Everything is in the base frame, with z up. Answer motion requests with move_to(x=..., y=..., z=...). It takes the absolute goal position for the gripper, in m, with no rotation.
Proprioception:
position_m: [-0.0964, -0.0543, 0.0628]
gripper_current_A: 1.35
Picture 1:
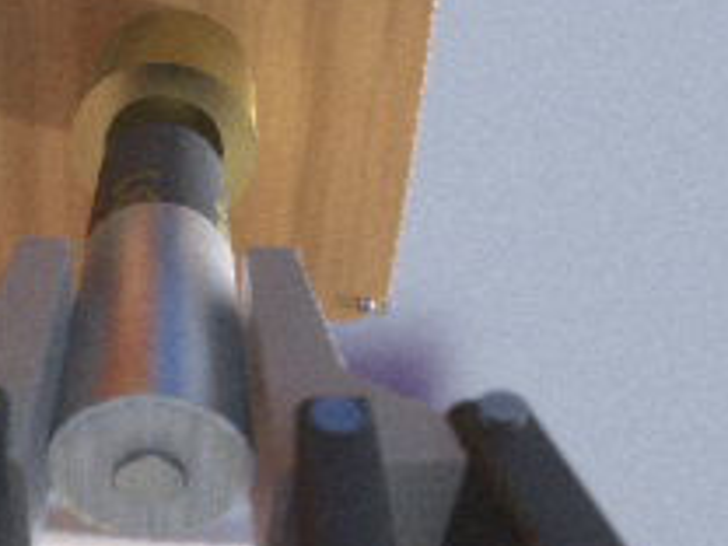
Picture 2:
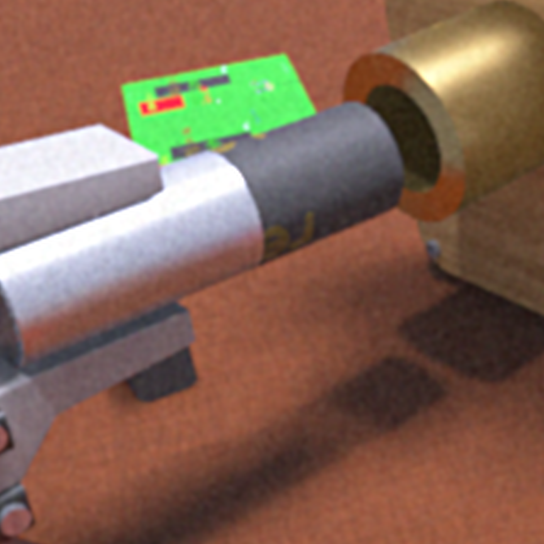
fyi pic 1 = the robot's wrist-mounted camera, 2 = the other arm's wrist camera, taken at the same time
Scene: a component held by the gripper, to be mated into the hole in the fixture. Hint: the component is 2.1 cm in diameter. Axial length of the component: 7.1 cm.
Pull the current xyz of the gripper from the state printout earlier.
[-0.0964, -0.0543, 0.0628]
